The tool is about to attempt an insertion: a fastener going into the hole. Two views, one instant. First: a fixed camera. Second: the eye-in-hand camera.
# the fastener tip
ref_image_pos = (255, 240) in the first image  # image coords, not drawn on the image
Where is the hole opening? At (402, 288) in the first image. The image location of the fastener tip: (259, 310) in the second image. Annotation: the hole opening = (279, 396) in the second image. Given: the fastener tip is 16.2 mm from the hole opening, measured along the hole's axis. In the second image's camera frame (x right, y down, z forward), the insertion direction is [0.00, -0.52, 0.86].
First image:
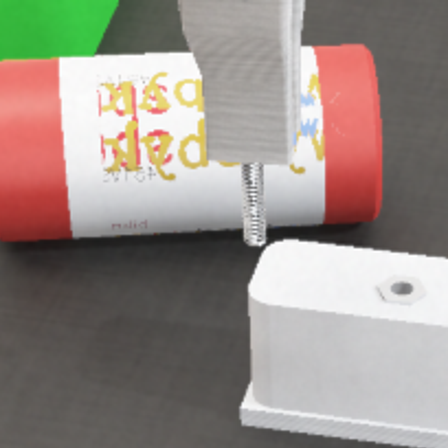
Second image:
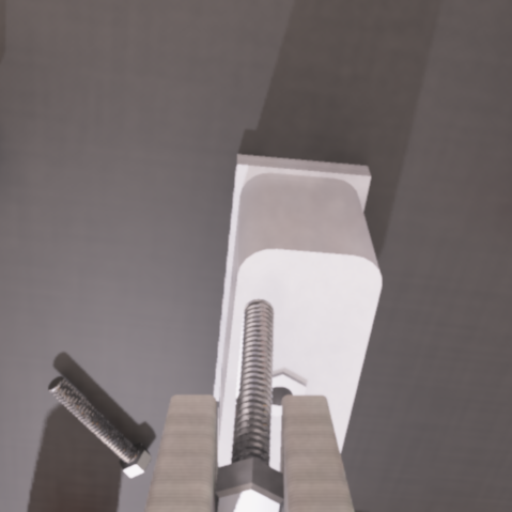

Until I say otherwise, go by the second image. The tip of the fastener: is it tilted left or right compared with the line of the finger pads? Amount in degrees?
Right, 2.7 deg
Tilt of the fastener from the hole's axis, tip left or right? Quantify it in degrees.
Right, 2.7 deg
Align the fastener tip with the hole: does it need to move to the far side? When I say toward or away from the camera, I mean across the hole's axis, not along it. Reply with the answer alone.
Yes
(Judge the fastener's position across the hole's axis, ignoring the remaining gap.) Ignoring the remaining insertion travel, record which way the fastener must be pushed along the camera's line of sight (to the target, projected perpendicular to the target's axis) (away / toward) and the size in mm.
Away, 39 mm
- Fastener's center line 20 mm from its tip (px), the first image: (252, 177)
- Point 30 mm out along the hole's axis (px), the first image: (403, 194)
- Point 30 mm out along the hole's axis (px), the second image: (284, 504)
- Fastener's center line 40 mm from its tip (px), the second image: (249, 486)
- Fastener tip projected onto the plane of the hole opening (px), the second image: (258, 262)
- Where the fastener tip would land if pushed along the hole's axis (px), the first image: (256, 290)
